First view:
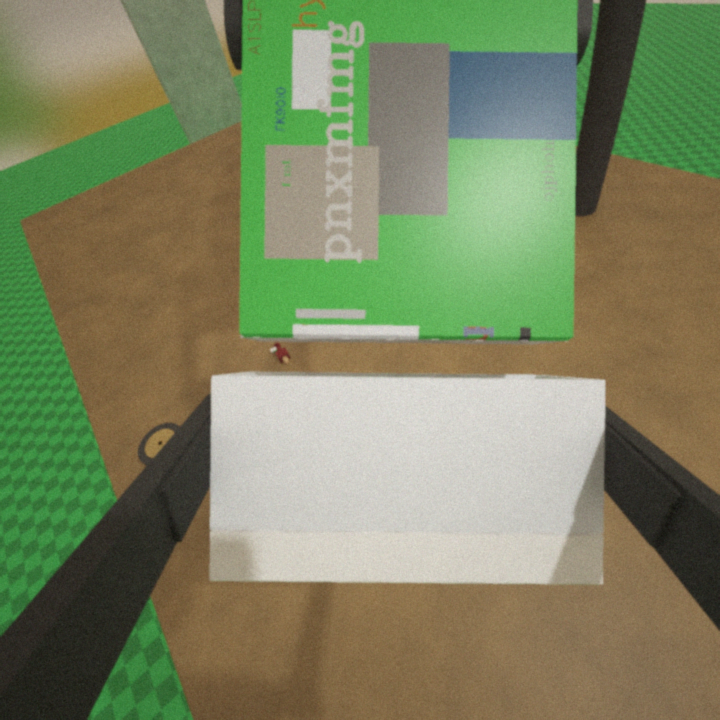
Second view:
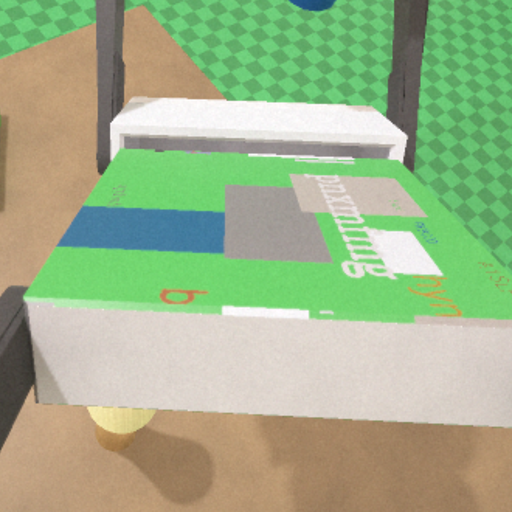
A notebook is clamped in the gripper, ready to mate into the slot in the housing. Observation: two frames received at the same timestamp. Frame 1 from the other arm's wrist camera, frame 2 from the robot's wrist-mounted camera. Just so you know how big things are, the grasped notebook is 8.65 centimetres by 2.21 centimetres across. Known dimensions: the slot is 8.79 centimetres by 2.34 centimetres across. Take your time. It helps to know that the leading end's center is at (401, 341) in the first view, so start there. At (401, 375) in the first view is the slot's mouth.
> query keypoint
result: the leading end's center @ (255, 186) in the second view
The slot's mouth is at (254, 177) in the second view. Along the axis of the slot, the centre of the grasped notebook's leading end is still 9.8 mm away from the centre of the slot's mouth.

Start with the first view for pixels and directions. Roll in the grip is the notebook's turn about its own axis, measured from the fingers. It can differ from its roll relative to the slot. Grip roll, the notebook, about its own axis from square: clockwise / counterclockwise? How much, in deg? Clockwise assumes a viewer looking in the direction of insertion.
0 deg
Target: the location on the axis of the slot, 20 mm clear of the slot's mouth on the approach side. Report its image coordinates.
(402, 306)
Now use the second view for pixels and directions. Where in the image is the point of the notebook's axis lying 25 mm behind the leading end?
(259, 215)
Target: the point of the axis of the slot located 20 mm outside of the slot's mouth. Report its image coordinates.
(257, 197)
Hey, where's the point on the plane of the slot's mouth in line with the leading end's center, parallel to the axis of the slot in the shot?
(254, 177)
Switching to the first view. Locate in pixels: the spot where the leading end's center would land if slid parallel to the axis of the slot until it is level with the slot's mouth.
(401, 375)
